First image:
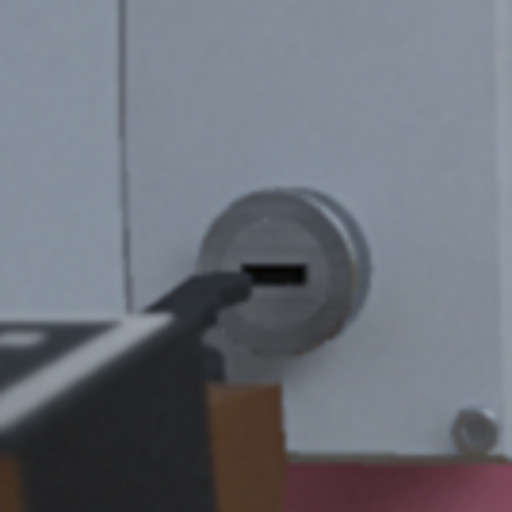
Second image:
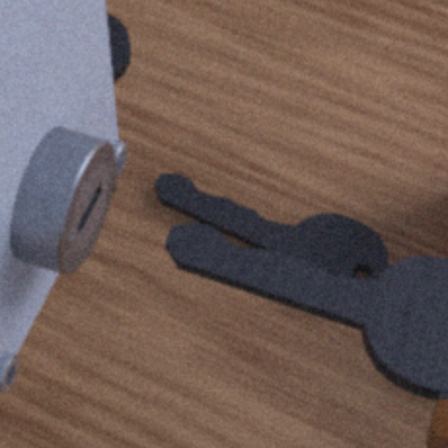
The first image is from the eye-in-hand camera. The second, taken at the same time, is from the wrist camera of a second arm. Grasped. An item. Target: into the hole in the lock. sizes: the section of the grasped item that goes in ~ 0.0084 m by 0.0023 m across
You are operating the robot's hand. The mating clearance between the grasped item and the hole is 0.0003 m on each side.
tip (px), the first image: (232, 280)
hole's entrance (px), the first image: (274, 274)
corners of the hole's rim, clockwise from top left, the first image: (241, 263), (307, 262), (308, 285), (242, 285)
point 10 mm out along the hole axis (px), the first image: (250, 282)
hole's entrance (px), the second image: (89, 208)
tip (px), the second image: (168, 236)
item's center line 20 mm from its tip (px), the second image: (292, 278)
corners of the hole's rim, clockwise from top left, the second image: (100, 180), (101, 191), (78, 236), (77, 225)
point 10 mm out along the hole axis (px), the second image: (149, 226)
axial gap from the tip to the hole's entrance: 13.7 mm
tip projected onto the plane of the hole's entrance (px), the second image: (86, 211)
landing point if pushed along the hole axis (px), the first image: (266, 268)
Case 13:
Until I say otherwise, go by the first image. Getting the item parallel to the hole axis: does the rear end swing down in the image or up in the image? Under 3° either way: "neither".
up
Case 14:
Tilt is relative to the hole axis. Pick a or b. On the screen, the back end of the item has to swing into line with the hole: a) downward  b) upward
b
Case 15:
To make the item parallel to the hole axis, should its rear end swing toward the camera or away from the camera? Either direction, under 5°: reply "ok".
ok
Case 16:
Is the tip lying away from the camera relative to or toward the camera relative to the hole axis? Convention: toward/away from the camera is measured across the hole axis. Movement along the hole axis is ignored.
away
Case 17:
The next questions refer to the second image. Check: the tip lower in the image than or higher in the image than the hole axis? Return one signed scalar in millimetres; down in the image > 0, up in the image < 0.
0.6
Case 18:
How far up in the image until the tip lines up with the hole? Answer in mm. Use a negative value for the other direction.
0.6
